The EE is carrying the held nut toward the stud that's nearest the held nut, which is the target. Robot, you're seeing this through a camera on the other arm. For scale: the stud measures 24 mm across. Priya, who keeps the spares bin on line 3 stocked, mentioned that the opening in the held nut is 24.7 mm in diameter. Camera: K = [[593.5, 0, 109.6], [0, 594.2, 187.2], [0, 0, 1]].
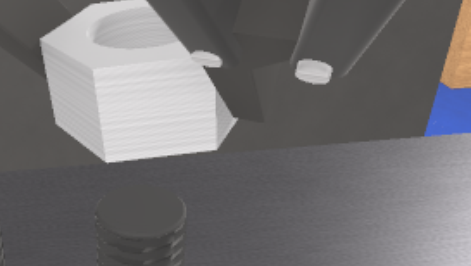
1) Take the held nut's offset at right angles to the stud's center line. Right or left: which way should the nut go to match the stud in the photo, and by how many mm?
Left, 2.7 mm
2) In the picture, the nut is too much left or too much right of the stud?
Too much right
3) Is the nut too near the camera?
Yes
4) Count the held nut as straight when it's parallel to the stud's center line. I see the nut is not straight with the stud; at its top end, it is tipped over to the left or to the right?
It is tipped to the left.
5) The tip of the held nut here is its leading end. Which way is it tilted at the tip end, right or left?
right
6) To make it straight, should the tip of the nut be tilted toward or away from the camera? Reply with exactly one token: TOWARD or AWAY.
TOWARD
